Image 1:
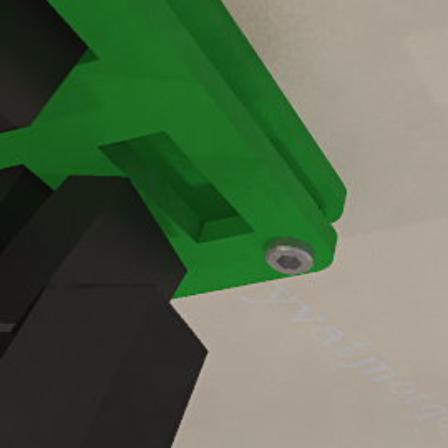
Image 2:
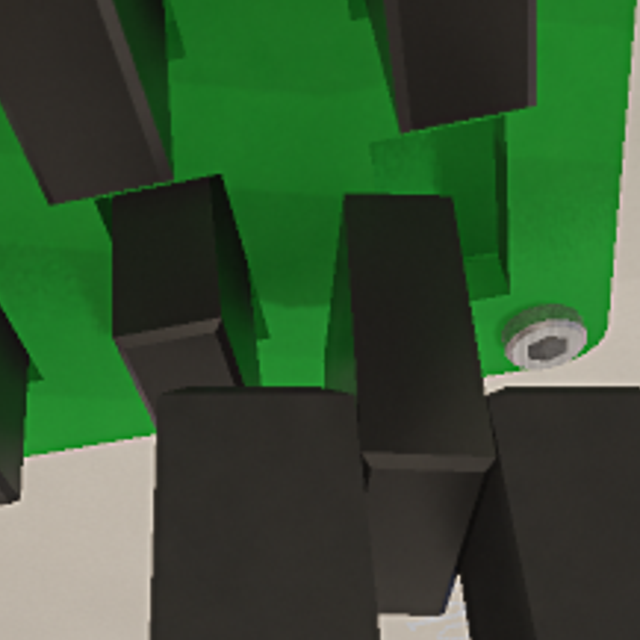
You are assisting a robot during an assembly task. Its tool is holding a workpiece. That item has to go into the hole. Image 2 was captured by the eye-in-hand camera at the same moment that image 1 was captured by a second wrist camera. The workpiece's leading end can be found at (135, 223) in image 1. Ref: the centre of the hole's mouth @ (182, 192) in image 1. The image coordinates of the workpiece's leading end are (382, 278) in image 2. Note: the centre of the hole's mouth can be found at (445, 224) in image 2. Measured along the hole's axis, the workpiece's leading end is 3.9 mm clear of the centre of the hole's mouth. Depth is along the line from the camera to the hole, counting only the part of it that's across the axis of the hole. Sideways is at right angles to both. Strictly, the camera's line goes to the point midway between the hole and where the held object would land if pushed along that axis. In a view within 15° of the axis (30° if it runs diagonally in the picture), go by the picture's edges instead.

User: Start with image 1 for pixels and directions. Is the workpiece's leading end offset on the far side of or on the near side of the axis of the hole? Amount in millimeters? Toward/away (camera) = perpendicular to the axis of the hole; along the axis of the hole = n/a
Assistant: Far side, 4 mm
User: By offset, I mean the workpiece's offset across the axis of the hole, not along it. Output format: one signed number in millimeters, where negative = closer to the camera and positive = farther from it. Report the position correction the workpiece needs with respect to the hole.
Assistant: -4
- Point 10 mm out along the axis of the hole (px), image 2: (475, 331)
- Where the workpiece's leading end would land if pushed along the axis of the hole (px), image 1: (146, 200)
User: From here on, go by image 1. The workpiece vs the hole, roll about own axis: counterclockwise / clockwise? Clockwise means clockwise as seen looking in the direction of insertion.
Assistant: Clockwise
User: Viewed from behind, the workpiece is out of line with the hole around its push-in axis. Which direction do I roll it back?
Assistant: Counterclockwise
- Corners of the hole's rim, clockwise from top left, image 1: (96, 146), (164, 131), (255, 231), (197, 243)
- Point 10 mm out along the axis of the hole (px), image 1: (155, 252)
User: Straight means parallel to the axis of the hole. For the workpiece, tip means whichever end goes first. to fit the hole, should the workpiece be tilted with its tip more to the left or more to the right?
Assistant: left
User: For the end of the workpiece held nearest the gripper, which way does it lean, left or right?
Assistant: left
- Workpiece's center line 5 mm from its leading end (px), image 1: (114, 252)
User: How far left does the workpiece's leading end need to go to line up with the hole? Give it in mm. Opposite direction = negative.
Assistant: -3
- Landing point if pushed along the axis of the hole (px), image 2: (373, 238)
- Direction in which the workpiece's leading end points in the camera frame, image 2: [0.05, -0.71, 0.70]
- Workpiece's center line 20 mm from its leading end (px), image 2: (405, 521)
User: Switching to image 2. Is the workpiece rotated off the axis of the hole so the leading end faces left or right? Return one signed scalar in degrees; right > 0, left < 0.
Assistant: 5
